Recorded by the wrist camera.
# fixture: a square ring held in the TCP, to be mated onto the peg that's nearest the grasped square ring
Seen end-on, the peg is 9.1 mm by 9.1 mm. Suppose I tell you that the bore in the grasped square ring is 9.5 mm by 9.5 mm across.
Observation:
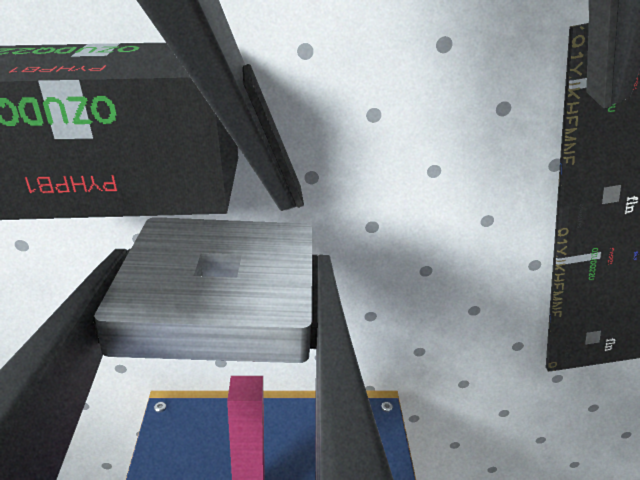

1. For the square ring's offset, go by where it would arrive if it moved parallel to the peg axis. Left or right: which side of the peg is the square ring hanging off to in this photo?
left
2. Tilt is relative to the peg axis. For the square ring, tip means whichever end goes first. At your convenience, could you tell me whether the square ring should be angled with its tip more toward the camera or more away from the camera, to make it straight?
Away
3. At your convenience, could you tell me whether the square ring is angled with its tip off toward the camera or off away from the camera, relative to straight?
Toward
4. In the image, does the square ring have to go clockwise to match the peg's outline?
No.
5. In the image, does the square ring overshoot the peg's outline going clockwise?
Yes.
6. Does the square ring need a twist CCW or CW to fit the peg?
It needs a 2° twist CCW.
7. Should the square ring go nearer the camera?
No
